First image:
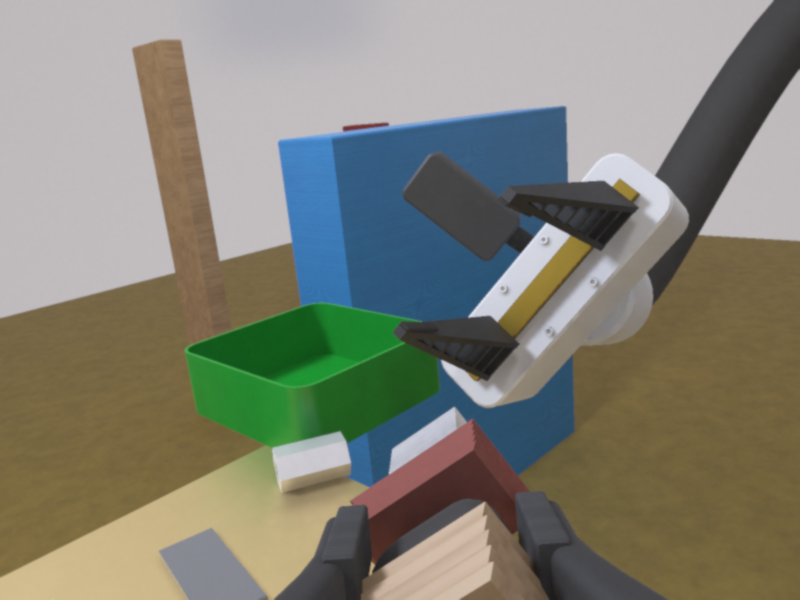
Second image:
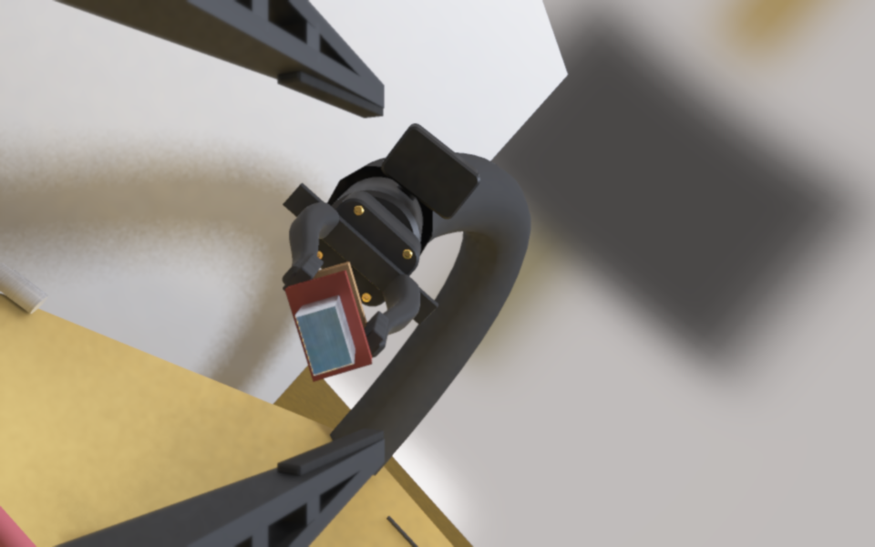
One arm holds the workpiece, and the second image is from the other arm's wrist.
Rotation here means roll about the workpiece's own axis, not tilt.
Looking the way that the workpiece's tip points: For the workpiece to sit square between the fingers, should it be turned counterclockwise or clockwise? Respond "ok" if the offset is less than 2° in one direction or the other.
Clockwise

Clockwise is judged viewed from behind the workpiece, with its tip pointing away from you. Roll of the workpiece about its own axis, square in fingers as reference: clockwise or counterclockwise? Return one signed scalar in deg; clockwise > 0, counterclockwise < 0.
-32

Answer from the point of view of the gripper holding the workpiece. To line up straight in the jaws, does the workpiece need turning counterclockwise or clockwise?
Clockwise

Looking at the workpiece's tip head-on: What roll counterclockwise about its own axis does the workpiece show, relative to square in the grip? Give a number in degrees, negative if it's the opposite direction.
-32
